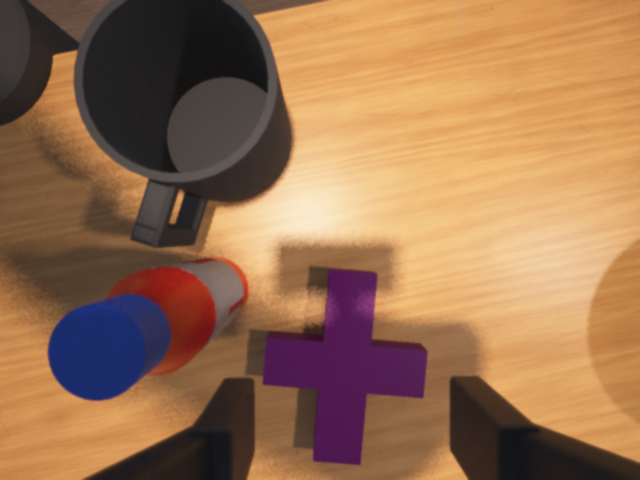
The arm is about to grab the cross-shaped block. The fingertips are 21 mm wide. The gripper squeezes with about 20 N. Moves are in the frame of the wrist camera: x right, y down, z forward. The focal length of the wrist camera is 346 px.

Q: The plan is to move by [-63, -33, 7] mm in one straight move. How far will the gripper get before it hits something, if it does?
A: About 22 mm

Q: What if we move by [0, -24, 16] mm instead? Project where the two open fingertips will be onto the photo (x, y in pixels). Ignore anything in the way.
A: [263, 324] and [432, 323]

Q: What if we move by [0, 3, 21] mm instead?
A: [265, 394] and [427, 393]

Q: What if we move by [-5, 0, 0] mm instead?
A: [238, 415] and [432, 414]
